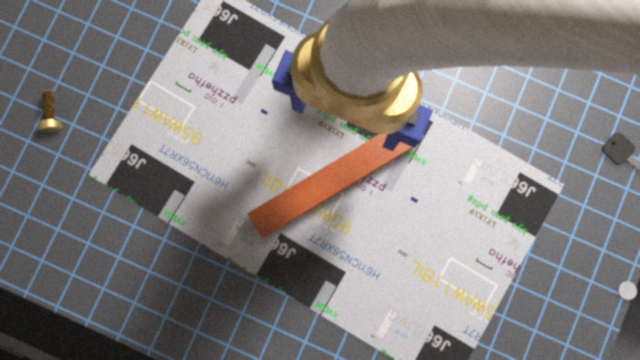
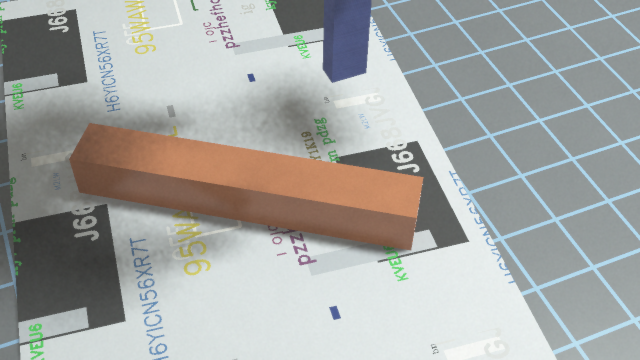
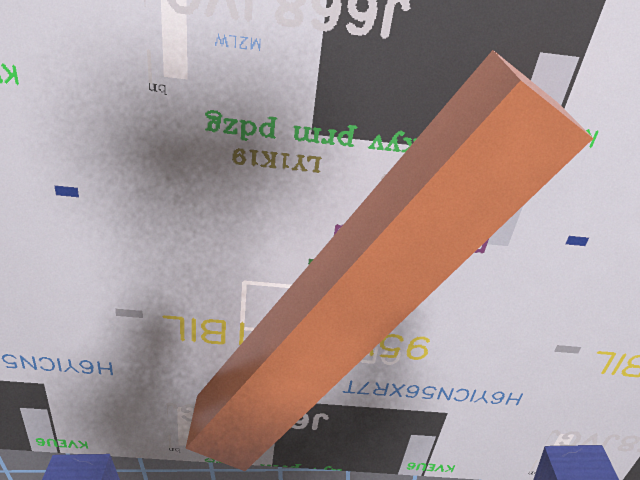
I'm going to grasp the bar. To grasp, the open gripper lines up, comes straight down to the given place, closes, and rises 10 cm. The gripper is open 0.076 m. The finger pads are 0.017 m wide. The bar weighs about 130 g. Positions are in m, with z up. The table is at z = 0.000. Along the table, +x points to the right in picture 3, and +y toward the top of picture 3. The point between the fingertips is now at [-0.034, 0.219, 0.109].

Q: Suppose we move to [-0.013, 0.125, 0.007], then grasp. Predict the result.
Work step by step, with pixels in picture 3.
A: Open fingertips: [282, 386] and [459, 383]
Their height above the table: 0.007 m
Way in: a finger hits the bar at [277, 439].
Answer: A finger hits the bar on the way in.
